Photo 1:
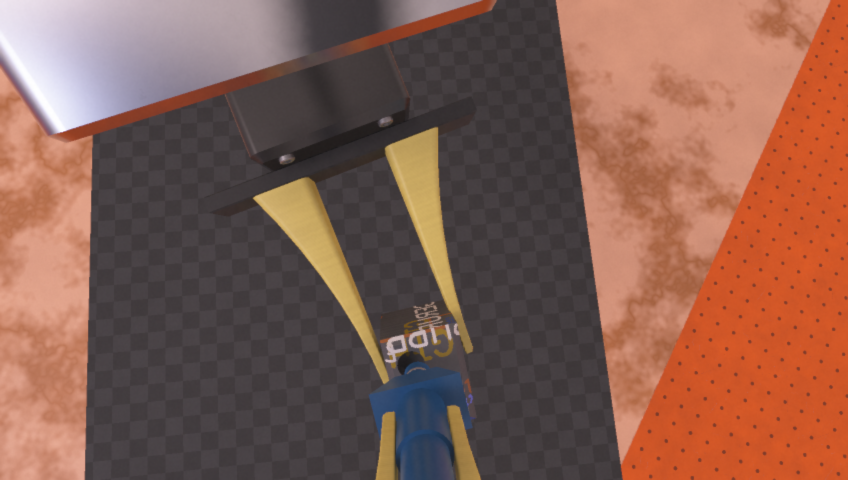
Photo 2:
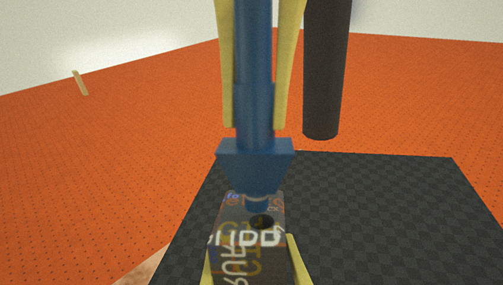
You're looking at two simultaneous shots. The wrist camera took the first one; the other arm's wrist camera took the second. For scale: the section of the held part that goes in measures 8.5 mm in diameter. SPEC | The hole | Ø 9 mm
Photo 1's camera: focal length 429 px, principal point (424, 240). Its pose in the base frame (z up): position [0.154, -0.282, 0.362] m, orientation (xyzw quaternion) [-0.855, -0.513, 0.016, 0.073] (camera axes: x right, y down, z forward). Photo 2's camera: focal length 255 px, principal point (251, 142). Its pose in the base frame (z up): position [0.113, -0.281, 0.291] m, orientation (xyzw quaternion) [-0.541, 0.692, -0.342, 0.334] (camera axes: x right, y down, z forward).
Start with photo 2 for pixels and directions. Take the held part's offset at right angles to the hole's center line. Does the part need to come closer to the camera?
Yes.
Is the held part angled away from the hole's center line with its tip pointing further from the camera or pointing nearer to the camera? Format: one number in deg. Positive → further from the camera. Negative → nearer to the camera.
0
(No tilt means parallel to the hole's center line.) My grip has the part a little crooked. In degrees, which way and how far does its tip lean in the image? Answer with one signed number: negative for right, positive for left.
2°
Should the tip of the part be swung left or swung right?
It should be swung right.
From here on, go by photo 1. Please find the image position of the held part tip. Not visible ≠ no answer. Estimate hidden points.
(417, 374)
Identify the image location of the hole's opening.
(411, 364)
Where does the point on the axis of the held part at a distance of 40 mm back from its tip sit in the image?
(424, 449)
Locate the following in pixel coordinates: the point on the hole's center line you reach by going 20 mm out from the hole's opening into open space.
(415, 392)
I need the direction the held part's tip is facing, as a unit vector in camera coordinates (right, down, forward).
[-0.05, -0.10, 0.99]
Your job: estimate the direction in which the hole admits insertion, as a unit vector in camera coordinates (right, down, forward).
[-0.09, -0.10, 0.99]
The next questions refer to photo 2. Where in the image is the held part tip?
(256, 206)
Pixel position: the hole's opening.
(261, 221)
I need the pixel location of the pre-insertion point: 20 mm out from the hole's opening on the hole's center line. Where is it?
(258, 170)
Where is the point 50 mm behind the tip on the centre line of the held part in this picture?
(253, 57)
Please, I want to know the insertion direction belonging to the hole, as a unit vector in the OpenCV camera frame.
[0.06, 0.94, 0.33]
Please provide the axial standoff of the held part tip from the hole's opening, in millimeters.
5.2 mm
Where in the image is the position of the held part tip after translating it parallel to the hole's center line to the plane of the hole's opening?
(257, 218)
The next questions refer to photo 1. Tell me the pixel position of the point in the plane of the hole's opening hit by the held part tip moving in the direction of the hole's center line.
(416, 367)
